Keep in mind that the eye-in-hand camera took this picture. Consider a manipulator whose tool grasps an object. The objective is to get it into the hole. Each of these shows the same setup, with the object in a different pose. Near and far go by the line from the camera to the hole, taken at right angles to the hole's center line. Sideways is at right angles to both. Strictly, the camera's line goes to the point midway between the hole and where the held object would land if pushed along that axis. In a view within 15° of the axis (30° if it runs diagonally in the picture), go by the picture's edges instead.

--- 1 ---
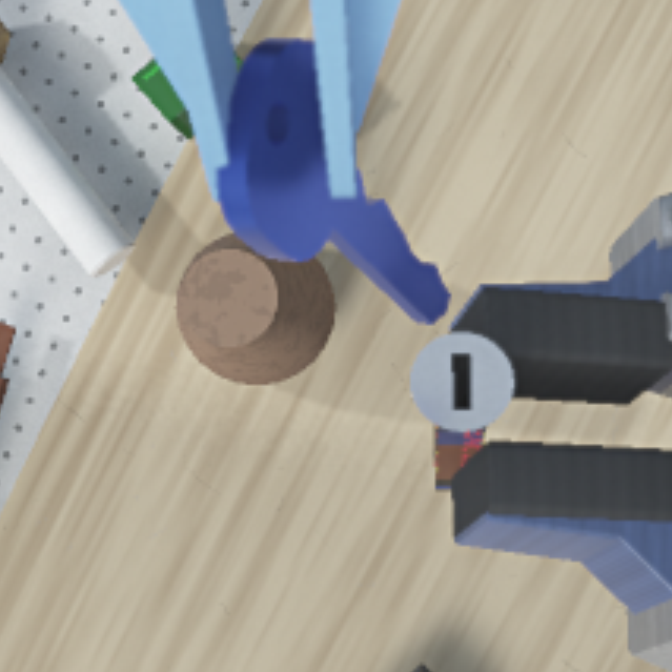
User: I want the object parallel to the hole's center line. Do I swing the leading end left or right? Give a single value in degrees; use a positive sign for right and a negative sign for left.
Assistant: -20
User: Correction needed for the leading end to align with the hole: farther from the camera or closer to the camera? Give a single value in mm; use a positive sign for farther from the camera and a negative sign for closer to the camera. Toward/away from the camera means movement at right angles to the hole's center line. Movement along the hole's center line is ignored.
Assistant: -3
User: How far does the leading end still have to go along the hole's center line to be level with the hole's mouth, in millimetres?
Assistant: 21 mm

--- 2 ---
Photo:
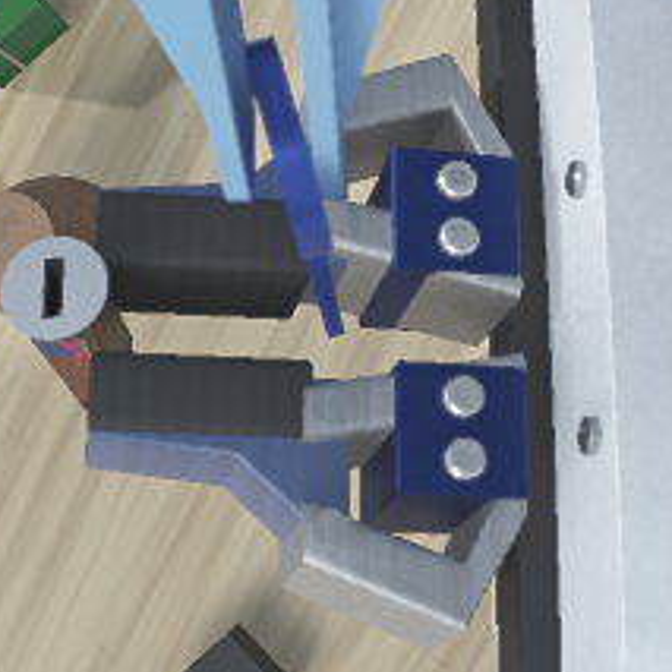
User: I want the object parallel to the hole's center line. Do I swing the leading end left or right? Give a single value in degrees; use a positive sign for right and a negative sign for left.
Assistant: -1
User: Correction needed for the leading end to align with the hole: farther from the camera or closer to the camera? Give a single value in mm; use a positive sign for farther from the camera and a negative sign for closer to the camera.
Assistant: +17
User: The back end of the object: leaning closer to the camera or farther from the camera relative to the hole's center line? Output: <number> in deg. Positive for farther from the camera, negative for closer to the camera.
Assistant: +3
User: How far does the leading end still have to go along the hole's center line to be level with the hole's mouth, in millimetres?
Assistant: 0 mm

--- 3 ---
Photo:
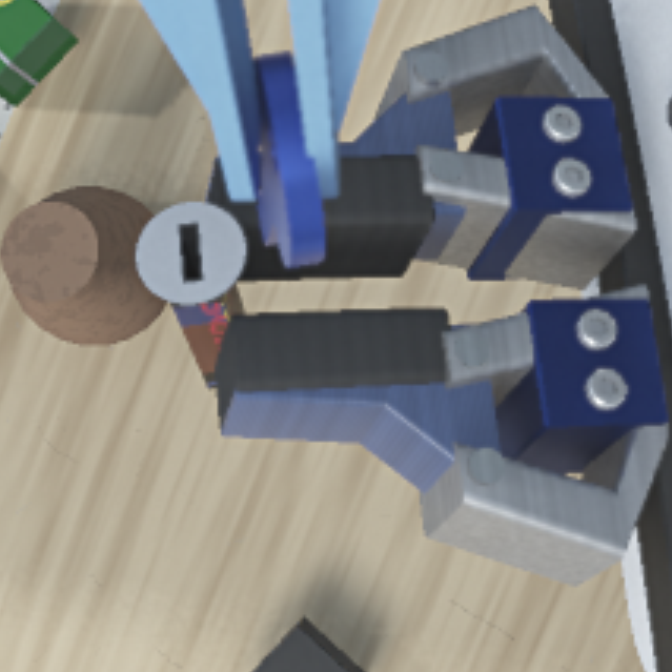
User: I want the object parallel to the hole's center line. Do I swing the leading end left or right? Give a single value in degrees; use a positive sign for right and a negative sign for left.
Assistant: +3
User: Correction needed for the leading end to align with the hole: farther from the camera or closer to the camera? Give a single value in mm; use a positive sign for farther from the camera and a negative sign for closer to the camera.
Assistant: 0
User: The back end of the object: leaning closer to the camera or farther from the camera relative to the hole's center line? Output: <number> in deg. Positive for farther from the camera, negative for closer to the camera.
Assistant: -18
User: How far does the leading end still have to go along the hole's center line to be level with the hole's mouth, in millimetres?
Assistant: 3 mm

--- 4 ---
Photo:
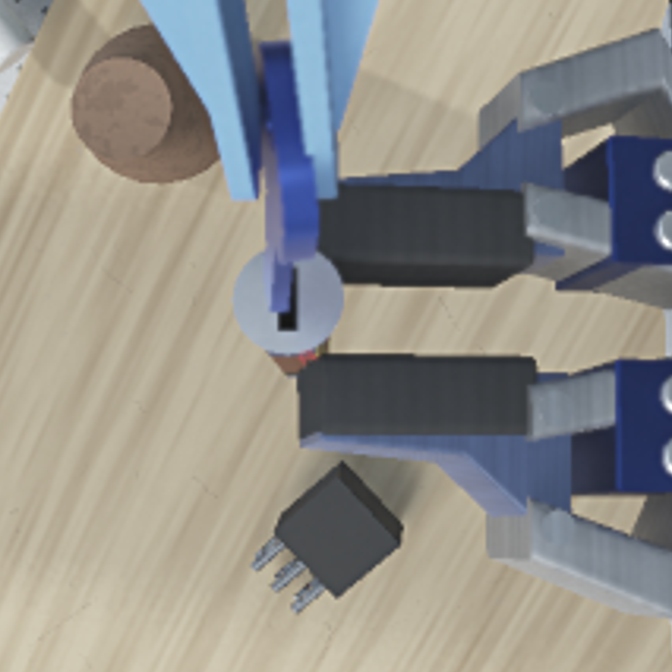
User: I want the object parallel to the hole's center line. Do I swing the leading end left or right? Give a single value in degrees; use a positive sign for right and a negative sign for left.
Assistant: +6
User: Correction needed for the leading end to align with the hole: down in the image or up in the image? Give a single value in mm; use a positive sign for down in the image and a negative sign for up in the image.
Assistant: +1
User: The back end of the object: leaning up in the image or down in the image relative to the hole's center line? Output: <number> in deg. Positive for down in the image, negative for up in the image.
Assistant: -9
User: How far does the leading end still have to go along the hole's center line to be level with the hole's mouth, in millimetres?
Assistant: Can't tell exactly when looking along the axis: roughly 0 to 8 mm. A side view would settle it.

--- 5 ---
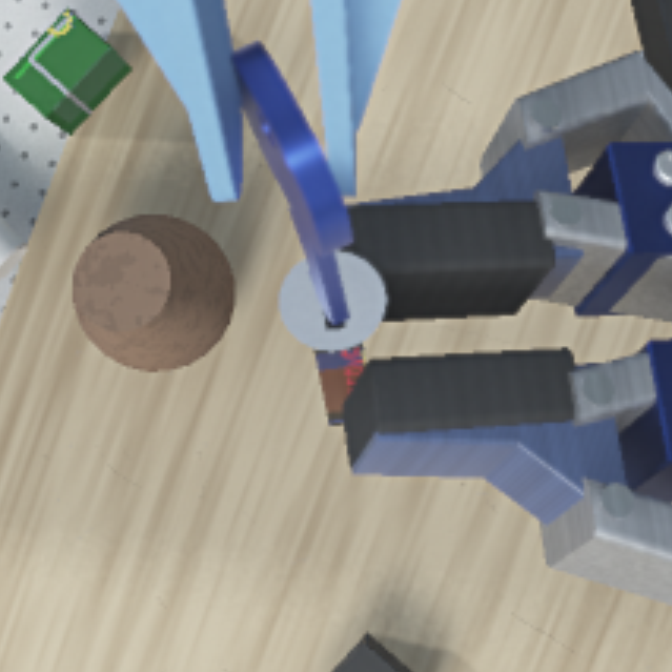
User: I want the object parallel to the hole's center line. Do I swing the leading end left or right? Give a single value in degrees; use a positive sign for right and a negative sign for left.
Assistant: -2
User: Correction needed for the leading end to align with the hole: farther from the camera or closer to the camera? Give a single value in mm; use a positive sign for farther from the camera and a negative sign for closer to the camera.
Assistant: +4
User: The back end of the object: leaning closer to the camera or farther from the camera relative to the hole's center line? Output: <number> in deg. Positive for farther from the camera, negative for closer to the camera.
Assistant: 0
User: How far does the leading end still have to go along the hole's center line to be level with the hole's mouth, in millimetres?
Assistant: 10 mm

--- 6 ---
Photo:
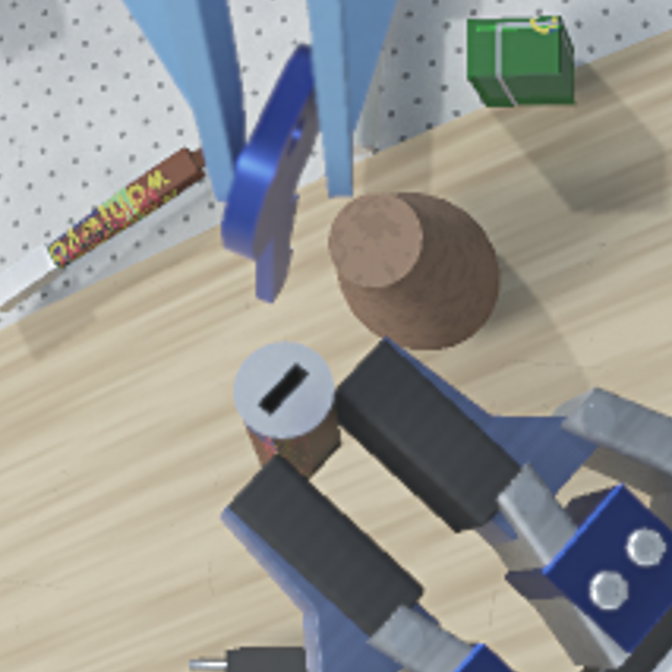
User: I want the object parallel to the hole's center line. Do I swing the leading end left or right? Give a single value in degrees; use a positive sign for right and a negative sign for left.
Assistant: +4
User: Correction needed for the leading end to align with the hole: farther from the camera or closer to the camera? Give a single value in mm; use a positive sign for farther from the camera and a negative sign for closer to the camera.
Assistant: -6
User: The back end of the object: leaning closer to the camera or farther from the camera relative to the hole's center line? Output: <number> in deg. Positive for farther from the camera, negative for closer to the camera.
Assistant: -6
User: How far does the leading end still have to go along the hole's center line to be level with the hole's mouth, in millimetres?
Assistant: 24 mm

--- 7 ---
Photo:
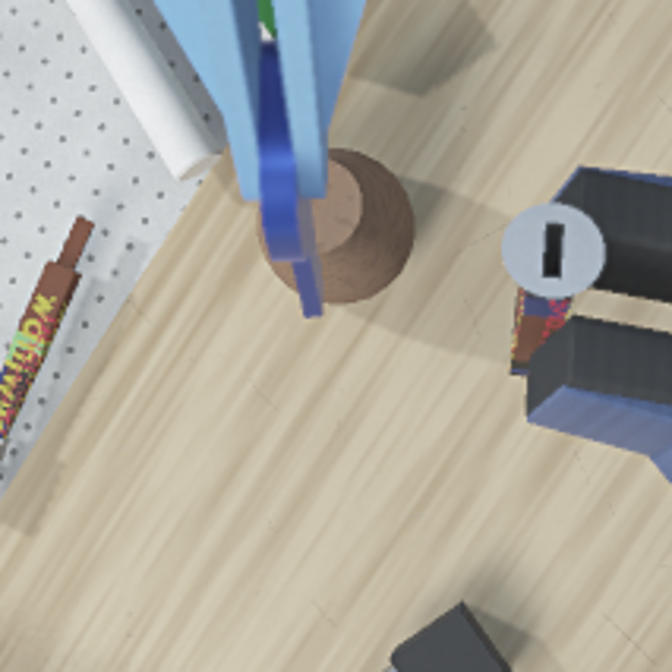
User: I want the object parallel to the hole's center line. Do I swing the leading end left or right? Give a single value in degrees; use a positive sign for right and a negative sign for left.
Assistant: 0
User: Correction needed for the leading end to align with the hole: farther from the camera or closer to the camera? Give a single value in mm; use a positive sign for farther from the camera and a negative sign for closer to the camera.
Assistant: +13
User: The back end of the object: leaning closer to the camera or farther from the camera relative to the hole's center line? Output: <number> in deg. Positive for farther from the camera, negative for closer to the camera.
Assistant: -2
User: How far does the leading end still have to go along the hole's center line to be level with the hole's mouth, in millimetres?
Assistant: 15 mm

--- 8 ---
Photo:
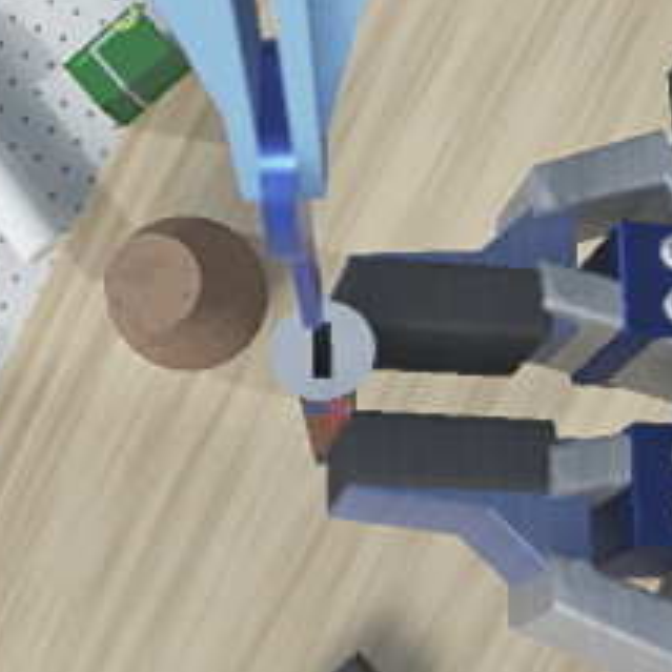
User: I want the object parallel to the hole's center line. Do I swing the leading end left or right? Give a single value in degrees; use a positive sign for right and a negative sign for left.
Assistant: 0
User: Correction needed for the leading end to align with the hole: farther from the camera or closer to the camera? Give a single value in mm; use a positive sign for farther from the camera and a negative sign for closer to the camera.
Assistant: 0
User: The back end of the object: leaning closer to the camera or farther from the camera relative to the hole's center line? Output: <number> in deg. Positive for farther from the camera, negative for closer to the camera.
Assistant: 0
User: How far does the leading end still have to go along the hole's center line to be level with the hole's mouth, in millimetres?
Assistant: 16 mm
